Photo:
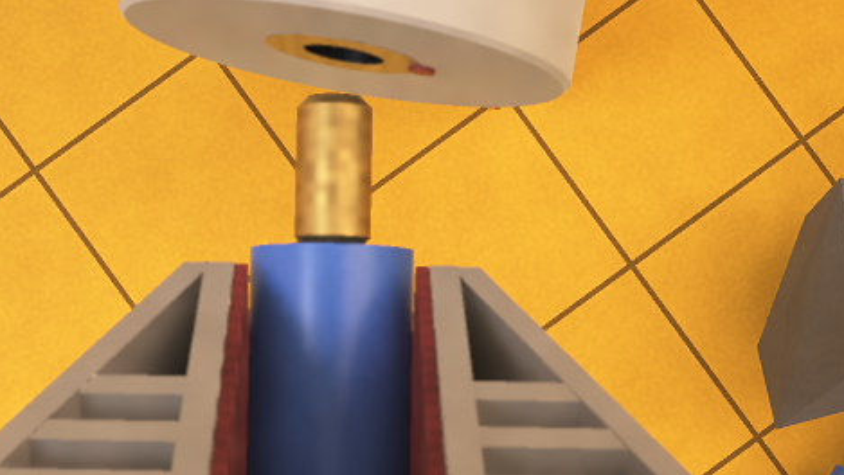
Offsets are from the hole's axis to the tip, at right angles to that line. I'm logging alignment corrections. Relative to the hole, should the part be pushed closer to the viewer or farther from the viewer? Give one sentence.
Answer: It should be pushed farther from the viewer.
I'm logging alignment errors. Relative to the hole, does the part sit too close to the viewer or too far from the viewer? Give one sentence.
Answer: It sits too close to the viewer.
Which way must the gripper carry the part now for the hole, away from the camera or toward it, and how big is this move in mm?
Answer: Away from the camera, 1.1 mm.
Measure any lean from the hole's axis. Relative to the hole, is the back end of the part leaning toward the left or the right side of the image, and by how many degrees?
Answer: Toward the right side, 9 degrees
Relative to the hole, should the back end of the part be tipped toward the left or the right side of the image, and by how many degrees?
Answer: Toward the left side, 9 degrees
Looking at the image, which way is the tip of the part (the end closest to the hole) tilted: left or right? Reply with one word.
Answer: left
